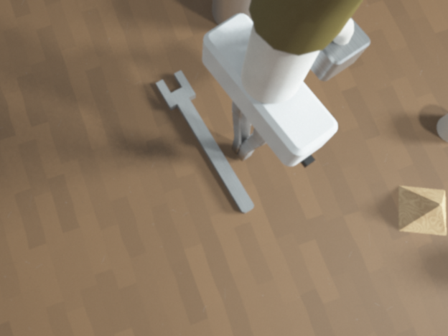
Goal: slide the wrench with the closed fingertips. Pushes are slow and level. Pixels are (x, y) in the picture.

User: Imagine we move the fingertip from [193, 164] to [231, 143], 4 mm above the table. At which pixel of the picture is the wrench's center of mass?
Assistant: [203, 136]

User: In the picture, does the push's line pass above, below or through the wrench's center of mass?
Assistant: Below it

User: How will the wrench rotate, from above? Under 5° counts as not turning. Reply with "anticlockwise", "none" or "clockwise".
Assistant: anticlockwise
